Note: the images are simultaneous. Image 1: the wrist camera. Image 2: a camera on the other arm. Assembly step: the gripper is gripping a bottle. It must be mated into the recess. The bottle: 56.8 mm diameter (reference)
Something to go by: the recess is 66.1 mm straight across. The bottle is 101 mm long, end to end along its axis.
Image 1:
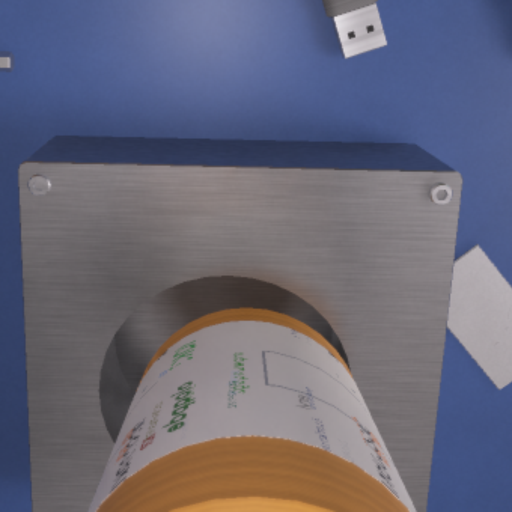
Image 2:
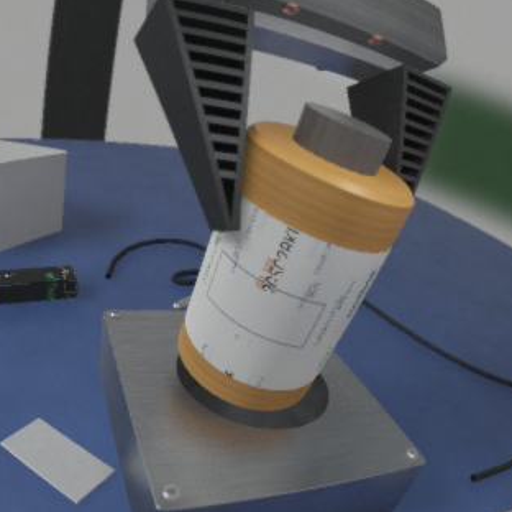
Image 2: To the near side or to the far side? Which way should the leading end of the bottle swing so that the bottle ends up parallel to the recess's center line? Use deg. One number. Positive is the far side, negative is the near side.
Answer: -8

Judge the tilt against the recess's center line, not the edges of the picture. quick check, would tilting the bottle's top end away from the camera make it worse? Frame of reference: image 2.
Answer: no

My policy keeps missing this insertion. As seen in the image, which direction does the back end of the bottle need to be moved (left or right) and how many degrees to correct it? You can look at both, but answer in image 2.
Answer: Left, 8 degrees

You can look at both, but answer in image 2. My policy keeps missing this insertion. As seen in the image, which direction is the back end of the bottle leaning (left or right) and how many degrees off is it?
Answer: Right, 8 degrees
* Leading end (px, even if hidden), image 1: (247, 417)
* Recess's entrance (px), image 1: (225, 394)
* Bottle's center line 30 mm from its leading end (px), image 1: (249, 480)
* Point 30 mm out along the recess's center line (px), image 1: (228, 473)
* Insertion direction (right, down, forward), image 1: [0.00, -0.22, 0.98]
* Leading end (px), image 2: (244, 359)
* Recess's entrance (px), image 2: (254, 375)
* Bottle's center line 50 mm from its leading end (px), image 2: (291, 256)
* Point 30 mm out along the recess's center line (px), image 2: (272, 311)
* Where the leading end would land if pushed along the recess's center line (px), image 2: (240, 372)
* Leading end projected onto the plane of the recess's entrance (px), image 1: (245, 402)

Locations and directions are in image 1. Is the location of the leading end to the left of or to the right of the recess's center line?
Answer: Right

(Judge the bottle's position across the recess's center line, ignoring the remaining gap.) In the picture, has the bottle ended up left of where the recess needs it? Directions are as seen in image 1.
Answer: No
